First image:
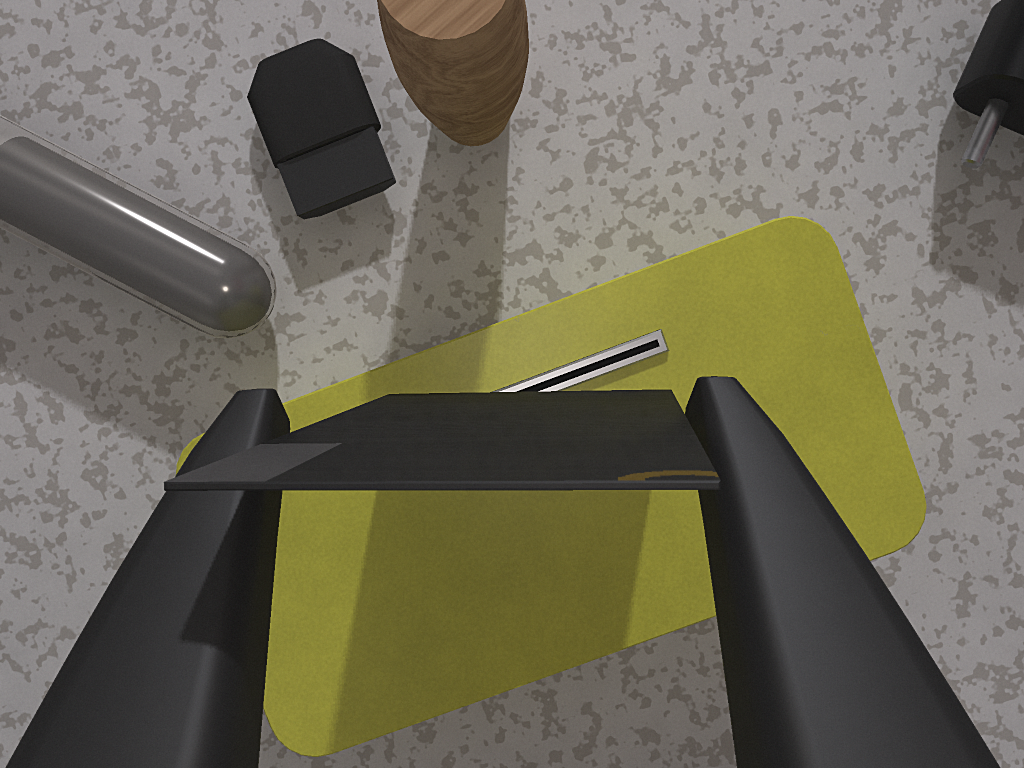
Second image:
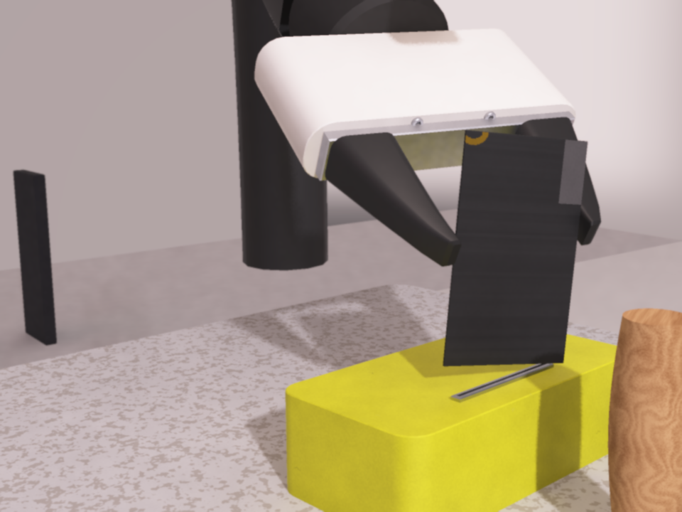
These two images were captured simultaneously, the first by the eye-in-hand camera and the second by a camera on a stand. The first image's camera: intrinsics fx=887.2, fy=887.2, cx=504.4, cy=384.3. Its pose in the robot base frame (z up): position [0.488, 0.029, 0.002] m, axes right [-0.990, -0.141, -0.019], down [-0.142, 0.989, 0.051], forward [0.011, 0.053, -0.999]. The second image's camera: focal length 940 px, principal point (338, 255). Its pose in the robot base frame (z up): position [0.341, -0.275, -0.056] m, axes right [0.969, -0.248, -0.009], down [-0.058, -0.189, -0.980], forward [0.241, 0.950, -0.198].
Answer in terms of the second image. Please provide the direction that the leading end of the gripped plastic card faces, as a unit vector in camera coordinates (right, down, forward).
[-0.08, 0.99, 0.12]

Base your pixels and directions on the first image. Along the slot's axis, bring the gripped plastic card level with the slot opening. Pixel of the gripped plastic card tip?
(527, 392)

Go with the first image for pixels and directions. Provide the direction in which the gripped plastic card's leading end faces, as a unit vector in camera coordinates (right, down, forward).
[0.13, -0.09, 0.99]

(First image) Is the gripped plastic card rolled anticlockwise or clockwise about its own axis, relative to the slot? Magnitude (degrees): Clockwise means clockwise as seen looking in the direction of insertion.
clockwise, 19 degrees

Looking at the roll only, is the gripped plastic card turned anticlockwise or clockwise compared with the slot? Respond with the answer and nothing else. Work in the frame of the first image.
clockwise

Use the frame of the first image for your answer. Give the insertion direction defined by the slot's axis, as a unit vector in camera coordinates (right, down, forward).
[0.02, -0.05, 1.00]

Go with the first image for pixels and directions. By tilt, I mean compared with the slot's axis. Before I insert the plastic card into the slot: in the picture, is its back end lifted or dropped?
Dropped

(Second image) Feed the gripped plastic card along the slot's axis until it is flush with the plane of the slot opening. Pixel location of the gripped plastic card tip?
(504, 378)

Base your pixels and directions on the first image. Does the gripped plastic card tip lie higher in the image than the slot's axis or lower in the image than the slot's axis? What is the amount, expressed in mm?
0 mm

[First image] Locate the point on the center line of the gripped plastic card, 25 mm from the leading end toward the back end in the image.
(510, 409)

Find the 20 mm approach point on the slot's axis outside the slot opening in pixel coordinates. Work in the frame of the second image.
(505, 327)

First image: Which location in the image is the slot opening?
(527, 391)

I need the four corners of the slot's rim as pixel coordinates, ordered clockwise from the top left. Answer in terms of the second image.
(457, 394), (543, 362), (547, 363), (461, 395)

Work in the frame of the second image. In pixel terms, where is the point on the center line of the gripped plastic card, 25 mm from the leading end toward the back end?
(511, 299)

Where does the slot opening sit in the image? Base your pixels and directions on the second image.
(504, 378)

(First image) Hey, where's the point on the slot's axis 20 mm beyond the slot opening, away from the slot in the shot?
(528, 397)

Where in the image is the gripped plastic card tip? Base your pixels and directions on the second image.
(504, 364)

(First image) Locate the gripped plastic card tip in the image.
(527, 393)

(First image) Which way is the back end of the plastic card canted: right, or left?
It's canted left.

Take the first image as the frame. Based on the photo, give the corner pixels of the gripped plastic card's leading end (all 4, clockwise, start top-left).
(396, 393), (663, 389), (663, 394), (396, 398)

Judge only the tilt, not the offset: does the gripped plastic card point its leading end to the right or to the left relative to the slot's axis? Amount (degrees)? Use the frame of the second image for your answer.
left, 4 degrees

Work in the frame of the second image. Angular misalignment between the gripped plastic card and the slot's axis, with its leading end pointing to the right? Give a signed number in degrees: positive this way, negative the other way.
-4
